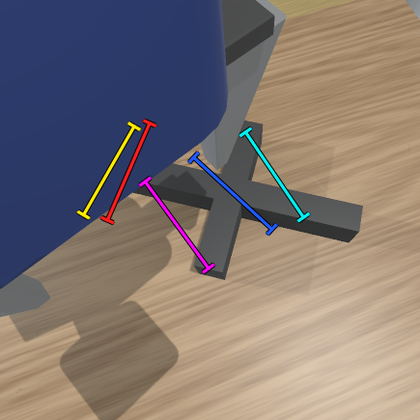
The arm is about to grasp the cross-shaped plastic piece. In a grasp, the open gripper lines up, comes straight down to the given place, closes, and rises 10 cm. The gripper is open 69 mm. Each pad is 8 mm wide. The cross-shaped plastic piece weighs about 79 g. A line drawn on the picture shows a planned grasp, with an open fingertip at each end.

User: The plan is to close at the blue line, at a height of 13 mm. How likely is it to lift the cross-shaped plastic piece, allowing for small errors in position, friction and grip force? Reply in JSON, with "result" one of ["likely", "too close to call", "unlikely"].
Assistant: {"result": "likely"}
